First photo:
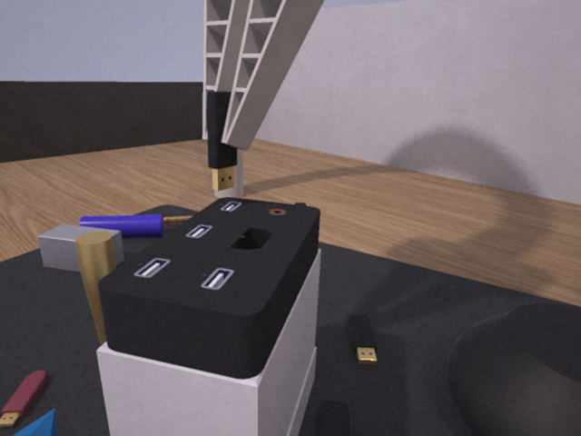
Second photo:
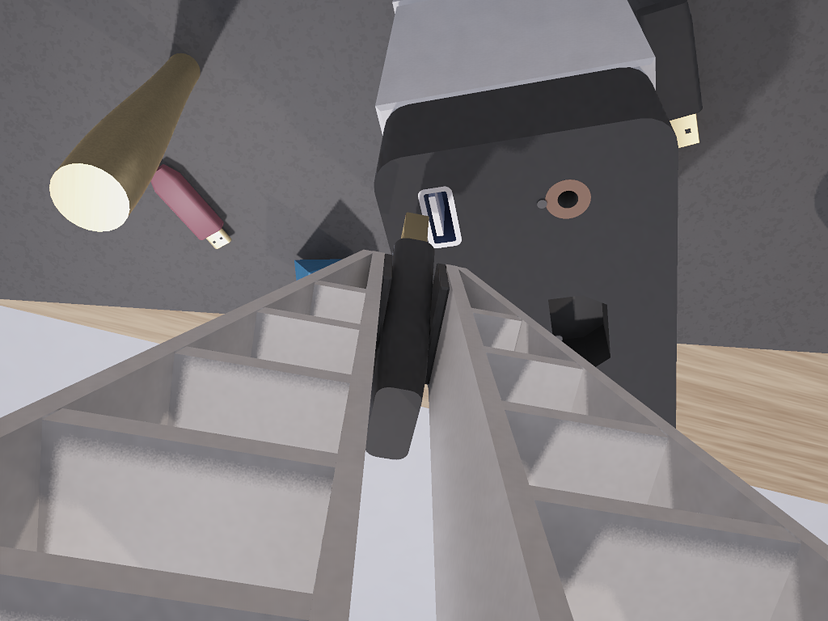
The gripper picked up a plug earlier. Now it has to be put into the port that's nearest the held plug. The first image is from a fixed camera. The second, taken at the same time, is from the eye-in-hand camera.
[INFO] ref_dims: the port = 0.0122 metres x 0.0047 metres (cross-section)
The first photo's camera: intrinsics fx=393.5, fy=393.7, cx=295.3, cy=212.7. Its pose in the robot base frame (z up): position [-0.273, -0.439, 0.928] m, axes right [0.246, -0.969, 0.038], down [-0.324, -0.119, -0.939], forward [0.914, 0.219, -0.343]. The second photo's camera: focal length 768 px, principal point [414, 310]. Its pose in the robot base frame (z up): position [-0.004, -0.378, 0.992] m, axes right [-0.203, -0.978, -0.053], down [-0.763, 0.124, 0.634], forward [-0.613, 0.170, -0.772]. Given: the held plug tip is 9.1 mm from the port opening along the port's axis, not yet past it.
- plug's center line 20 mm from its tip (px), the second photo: [405, 301]
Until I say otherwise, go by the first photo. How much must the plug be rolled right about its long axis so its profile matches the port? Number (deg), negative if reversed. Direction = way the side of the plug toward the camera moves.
22
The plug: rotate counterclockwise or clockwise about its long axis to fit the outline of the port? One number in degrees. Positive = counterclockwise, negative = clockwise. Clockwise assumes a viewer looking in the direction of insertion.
22
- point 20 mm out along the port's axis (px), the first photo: [230, 170]
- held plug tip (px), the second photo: [412, 239]
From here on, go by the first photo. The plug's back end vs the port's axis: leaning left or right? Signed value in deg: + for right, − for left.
0
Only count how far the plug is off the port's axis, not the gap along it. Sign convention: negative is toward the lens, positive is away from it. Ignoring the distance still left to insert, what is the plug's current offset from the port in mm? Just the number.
3.6
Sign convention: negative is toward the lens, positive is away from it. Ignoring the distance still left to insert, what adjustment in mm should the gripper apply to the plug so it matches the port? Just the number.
-3.6
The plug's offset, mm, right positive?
-3.8 mm
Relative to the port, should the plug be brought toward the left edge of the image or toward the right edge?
It should be brought toward the right edge.
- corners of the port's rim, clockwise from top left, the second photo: [423, 194], [446, 190], [456, 240], [434, 244]
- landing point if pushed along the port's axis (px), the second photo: [414, 214]
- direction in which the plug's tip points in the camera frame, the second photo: [0.06, -0.62, 0.78]
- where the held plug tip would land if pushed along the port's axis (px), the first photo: [224, 204]
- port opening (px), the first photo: [231, 206]
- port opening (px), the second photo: [440, 218]
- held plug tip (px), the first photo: [223, 188]
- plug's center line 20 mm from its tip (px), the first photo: [222, 151]
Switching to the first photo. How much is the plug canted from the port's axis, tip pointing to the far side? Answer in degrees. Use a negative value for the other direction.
-1
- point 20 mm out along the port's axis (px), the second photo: [437, 276]
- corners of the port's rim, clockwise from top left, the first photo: [222, 209], [231, 202], [239, 203], [230, 210]
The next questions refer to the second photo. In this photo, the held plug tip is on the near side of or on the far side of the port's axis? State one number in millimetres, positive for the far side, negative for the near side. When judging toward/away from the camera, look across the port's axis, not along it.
-0.5
